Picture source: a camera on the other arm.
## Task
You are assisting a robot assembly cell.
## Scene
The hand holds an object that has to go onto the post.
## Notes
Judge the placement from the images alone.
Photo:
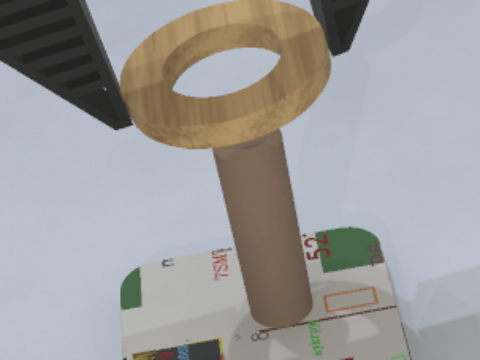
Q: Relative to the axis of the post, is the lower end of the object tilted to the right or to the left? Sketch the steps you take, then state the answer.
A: Lower end at [230, 83]
10 mm back along its center line: [215, 39]
If it were straight, that would be at [220, 37]
The difference has a component of 5.2 px to the left
At about 5.35 px/mm, that's 5.2 / 5.35 = 1.0 mm
Its back end leans asin(1.0 / 10) = 6° that way, so its lower end points to the right
Final answer: right
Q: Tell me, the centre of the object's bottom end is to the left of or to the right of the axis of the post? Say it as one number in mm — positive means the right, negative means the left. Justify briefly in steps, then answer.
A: Lower end at [230, 83], post at [245, 133]
Gap along the axis ≈ 12.0 mm
Pushed straight on, it lands at [241, 135]
Its miss has a component of 4.3 px to the left
Scale that way ≈ 5.01 px/mm
Offset = 4.3 / 5.01 = 0.9 mm
Final answer: -0.9
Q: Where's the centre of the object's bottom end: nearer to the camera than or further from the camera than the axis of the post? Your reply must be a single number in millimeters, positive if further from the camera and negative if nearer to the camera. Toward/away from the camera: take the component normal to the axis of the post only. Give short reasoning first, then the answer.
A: Lower end at [230, 83], post at [245, 133]
Gap along the axis ≈ 12.0 mm
Pushed straight on, it lands at [241, 135]
Its miss has a component of 1.3 px nearer to the camera
Scale that way ≈ 2.81 px/mm
Offset = 1.3 / 2.81 = 0.5 mm
Final answer: -0.5
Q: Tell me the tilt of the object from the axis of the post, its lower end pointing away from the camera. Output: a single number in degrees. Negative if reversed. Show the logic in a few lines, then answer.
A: If it were straight, the object would be seen about 59° from end-on
It's seen about 57° from end-on
Its back end leans 59 - 57 = 2° nearer to the camera, so its lower end points further from the camera
Final answer: 2
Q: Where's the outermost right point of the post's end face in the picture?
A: [272, 127]
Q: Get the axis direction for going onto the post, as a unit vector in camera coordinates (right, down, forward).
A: [0.07, 0.70, 0.71]
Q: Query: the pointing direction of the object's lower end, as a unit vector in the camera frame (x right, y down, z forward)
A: [0.16, 0.65, 0.74]
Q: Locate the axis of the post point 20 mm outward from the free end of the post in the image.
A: [226, 44]
